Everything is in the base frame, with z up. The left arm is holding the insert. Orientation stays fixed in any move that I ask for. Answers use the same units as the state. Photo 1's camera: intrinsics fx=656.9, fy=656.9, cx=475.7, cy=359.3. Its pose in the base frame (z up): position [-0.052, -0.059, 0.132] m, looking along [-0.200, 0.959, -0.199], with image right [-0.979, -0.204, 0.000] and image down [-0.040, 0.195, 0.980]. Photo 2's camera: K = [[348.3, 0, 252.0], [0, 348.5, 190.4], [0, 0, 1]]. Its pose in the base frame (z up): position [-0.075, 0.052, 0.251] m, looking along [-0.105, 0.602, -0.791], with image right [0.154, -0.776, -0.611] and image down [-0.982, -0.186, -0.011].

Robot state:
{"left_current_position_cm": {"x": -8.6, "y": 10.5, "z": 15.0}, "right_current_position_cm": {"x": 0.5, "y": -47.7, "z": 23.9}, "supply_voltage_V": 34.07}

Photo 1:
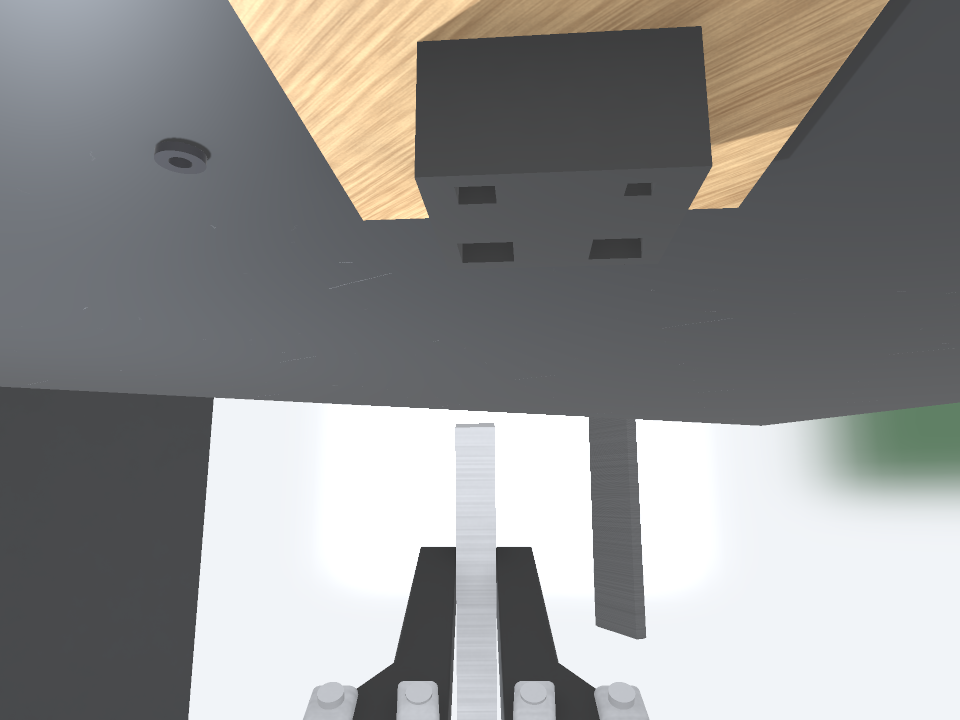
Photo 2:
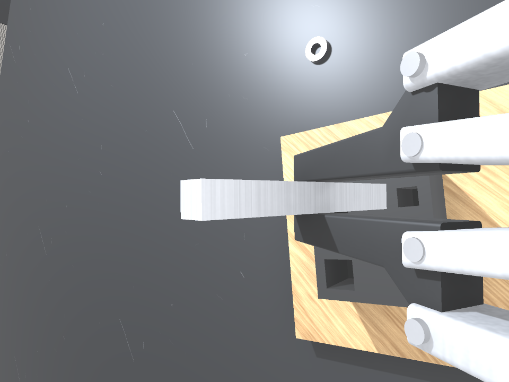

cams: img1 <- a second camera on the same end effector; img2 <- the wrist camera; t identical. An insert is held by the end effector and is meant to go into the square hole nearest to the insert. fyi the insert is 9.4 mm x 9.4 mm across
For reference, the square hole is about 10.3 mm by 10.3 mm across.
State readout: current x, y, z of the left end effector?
{"x": -8.6, "y": 10.5, "z": 15.0}

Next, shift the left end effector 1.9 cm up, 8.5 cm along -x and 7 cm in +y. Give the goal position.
{"x": -17.1, "y": 17.5, "z": 16.9}

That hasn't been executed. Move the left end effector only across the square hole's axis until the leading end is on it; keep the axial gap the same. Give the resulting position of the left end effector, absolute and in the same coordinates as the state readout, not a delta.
{"x": -8.7, "y": 10.8, "z": 15.0}
